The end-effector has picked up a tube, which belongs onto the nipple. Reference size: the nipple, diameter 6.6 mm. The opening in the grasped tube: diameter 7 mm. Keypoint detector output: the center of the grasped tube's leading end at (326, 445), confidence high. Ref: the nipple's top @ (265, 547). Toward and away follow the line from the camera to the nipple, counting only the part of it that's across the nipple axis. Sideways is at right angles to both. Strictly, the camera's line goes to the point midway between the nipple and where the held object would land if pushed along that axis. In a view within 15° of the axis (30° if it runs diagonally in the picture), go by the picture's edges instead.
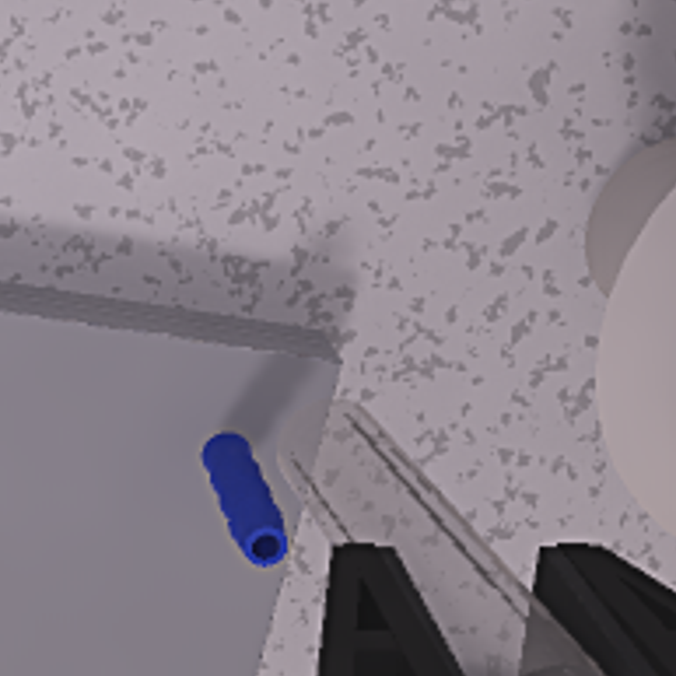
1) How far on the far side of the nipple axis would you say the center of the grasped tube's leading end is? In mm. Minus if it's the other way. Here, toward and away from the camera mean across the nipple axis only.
-21.7

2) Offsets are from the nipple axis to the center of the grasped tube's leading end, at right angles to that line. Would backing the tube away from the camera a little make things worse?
No

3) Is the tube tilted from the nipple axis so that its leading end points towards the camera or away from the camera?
towards

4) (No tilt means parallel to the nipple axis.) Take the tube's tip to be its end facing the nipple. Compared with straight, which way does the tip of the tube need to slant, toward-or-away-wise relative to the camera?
Away from the camera

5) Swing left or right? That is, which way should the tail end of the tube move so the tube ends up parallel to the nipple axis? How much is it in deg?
4° left

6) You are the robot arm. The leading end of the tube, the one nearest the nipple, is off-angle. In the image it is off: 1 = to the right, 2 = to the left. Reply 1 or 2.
2
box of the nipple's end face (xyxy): [244, 527, 287, 566]
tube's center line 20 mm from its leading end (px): (402, 541)
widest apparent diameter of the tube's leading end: 107 px
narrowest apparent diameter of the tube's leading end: 91 px
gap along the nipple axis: 25.7 mm
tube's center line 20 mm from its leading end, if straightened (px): (383, 540)
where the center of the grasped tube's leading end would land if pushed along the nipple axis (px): (272, 353)
